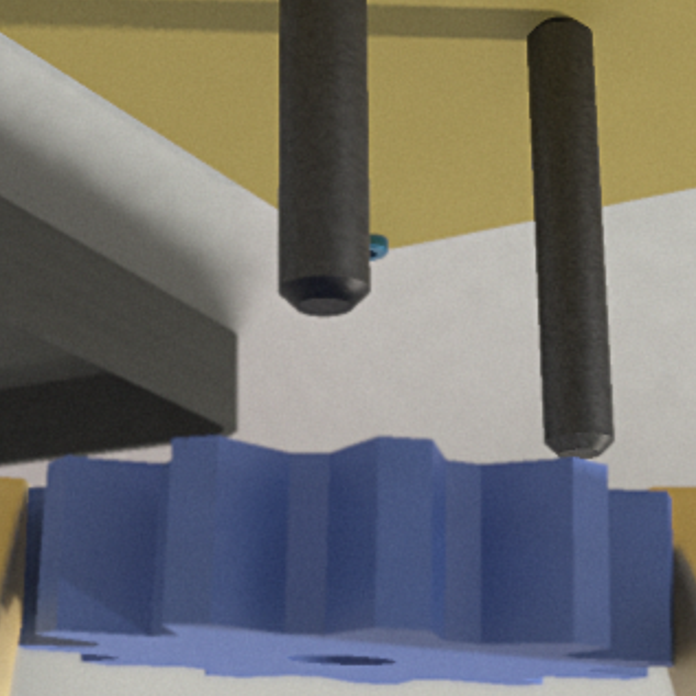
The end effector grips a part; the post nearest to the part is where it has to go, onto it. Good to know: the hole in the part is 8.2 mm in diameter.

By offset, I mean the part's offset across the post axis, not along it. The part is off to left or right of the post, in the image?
Right
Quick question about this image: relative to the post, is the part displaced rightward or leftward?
It's displaced rightward.
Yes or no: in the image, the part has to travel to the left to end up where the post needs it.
Yes
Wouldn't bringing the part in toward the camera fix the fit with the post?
Yes
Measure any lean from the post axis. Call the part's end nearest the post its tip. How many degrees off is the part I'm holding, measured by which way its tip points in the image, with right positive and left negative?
2°
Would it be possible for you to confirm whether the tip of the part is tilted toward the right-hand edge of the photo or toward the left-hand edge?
It is tilted toward the right-hand edge.
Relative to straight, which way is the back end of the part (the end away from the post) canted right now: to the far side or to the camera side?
Far side
